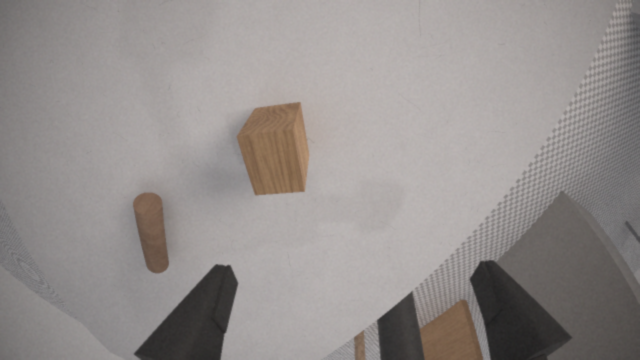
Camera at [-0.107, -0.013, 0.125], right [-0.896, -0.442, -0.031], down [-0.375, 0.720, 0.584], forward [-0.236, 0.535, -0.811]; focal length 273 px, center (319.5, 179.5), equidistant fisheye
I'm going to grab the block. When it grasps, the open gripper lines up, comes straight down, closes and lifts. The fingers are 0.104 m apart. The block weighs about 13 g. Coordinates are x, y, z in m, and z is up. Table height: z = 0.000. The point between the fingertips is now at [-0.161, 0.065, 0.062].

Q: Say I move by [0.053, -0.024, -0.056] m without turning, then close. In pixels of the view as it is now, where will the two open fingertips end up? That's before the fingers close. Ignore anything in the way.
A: [183, 122] and [390, 116]

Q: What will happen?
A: It's held firmly, and lifts cleanly.
